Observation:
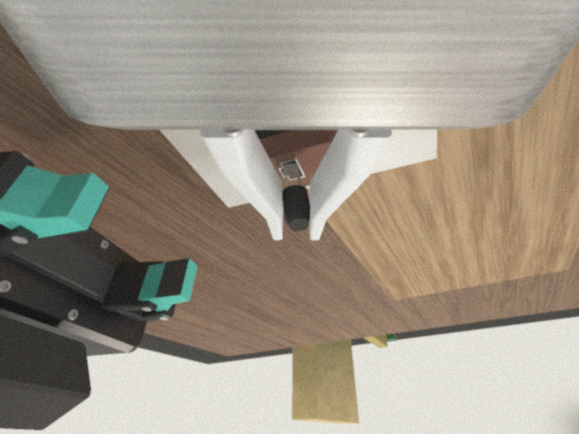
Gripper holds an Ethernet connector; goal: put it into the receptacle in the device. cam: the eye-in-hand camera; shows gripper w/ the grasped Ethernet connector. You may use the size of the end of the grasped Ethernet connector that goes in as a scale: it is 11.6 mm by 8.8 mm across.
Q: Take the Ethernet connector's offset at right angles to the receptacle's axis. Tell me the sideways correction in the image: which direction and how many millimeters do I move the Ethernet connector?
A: Right, 0.9 mm
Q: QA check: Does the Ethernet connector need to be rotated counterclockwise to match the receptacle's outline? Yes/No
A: Yes
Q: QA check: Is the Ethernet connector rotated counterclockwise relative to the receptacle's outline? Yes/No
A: No
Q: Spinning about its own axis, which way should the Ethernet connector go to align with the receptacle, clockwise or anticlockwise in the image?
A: It should go anticlockwise.
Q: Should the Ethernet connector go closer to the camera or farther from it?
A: Farther
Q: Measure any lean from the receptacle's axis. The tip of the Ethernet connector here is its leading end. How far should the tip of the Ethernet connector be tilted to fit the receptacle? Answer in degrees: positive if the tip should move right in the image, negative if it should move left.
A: +7°
